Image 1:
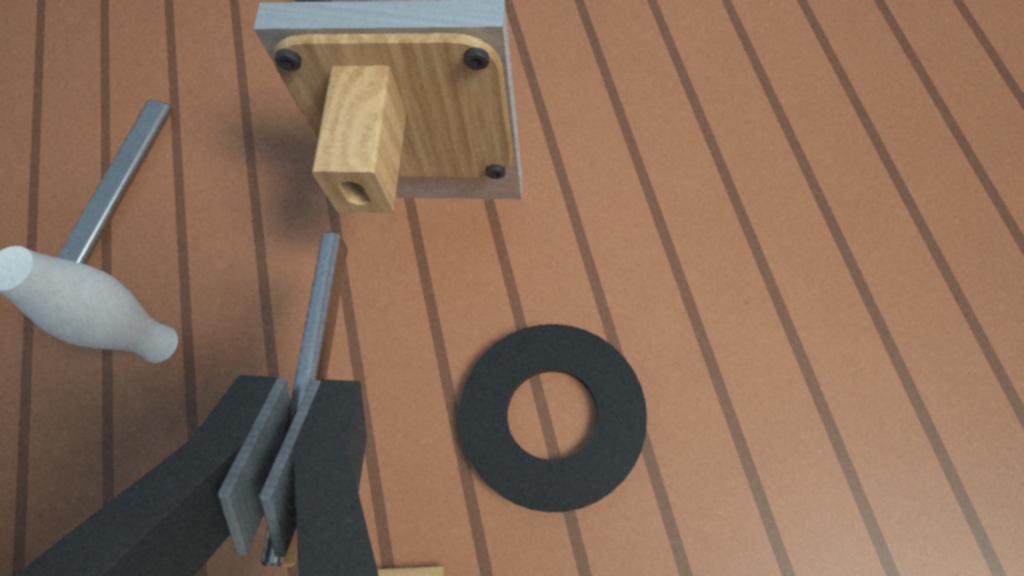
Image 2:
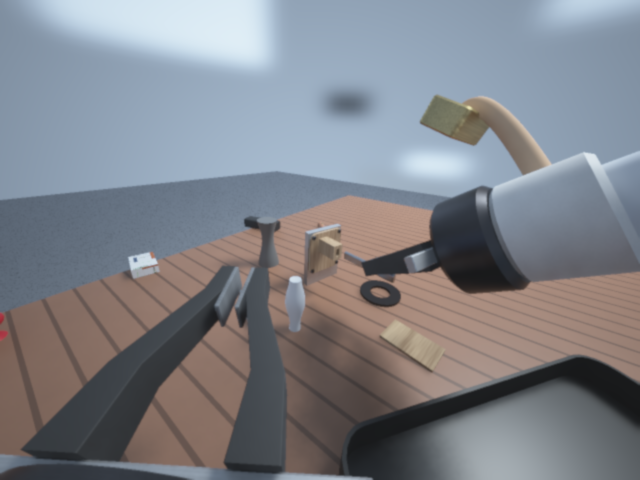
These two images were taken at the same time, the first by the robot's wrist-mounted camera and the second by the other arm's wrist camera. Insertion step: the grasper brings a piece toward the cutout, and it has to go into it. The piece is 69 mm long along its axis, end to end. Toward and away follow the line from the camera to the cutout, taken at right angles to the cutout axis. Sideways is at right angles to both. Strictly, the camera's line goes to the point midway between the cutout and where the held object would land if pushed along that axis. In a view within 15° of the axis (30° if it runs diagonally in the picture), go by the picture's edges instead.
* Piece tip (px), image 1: (335, 240)
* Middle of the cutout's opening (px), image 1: (354, 193)
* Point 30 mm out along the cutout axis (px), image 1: (336, 311)
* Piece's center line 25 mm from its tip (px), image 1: (317, 344)
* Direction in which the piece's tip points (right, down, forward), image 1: [0.05, -0.92, 0.39]
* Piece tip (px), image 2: (345, 254)
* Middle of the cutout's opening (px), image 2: (337, 252)
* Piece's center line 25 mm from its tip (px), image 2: (360, 262)
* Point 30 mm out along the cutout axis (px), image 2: (355, 262)
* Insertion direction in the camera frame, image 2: [-0.63, -0.33, 0.71]
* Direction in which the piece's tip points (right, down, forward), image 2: [-0.63, -0.30, 0.72]
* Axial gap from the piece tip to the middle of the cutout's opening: 14.0 mm
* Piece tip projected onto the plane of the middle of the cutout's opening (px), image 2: (337, 250)
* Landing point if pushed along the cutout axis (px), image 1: (343, 187)

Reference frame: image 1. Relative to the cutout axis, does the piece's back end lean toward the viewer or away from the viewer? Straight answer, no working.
Toward

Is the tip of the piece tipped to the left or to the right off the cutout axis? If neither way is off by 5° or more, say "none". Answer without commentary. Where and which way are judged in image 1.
none

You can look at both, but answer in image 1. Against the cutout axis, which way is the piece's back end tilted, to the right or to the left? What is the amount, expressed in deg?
0.7° left

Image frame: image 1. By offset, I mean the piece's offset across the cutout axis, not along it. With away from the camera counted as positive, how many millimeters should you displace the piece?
2.3 mm

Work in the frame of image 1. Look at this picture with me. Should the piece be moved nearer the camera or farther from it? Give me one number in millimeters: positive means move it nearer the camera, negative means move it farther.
-2.3 mm

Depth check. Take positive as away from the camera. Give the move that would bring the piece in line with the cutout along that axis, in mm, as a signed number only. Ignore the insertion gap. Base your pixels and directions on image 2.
+3.2

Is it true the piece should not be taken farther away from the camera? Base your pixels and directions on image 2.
No
